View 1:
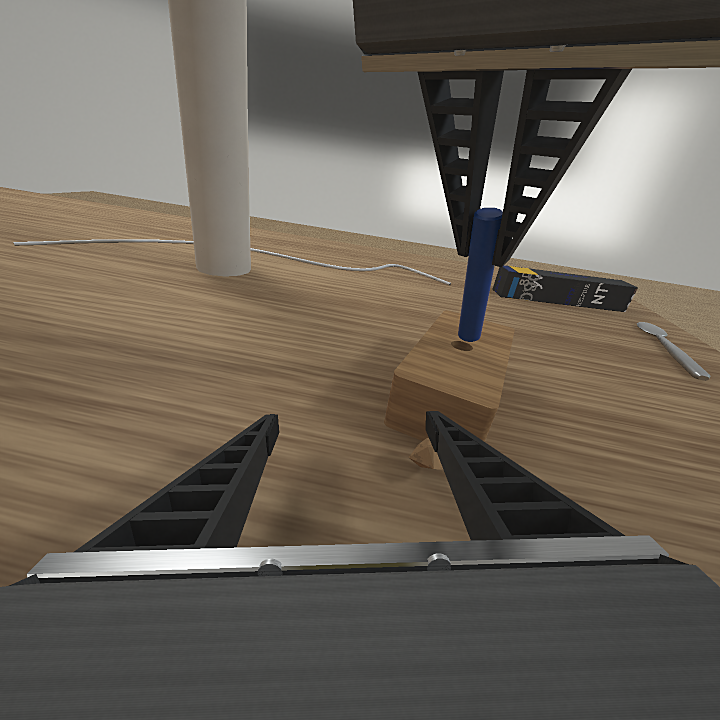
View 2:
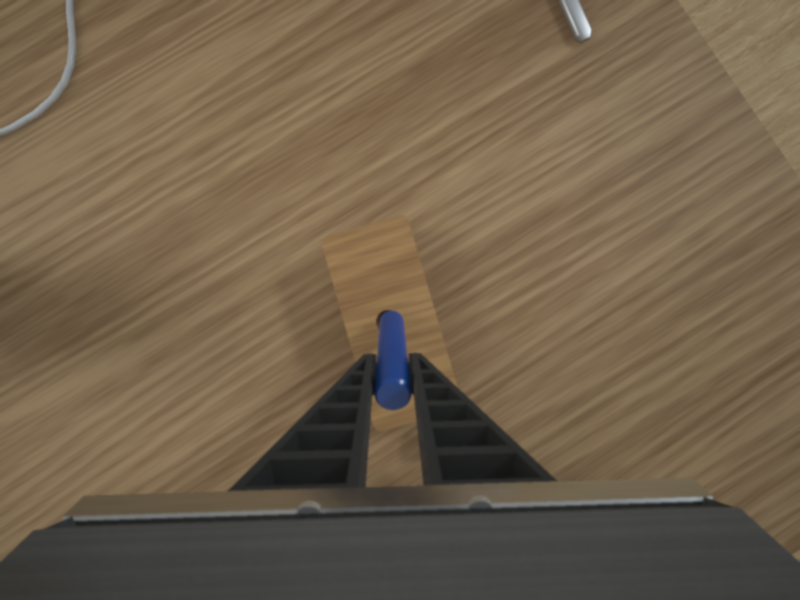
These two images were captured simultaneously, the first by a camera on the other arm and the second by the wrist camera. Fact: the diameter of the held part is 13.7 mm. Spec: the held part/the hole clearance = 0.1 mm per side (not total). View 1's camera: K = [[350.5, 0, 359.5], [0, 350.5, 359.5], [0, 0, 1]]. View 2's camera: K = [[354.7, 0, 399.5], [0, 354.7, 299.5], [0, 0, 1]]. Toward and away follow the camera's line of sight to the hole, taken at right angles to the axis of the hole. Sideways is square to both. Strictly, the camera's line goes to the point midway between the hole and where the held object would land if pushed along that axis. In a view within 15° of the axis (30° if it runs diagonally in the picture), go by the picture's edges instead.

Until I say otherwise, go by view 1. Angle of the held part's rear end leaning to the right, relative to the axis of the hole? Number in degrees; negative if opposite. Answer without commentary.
-6

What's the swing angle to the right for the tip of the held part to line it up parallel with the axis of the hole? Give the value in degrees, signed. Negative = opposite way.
-6

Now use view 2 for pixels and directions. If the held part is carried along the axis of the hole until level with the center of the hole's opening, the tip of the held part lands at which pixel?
(391, 321)

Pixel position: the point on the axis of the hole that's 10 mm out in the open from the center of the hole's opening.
(387, 321)

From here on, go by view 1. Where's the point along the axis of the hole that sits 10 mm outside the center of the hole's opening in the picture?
(466, 331)

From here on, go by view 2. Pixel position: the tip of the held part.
(391, 321)

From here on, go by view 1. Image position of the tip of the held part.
(469, 335)

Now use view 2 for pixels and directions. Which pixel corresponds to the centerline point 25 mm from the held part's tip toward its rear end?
(392, 339)

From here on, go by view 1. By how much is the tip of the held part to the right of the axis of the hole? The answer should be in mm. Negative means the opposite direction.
+2.5

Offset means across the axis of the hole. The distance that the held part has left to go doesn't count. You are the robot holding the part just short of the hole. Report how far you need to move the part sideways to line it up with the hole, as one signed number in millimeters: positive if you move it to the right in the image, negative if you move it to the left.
-2.5 mm

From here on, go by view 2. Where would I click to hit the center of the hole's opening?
(387, 321)

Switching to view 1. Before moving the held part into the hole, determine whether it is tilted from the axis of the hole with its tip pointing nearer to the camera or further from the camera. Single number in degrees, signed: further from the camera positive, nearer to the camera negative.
+19

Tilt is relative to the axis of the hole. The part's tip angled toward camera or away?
away

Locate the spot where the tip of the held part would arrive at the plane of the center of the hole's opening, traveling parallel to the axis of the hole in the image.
(465, 347)

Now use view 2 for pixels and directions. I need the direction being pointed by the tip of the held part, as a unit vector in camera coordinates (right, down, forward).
[-0.03, -0.30, 0.95]

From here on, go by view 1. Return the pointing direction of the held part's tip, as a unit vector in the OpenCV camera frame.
[0.09, 0.71, 0.70]

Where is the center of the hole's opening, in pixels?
(461, 345)

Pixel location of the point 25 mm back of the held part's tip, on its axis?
(474, 302)

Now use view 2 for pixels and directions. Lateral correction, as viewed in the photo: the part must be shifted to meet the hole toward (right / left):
Left

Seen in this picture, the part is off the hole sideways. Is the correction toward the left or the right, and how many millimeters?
Toward the left, 2.5 mm
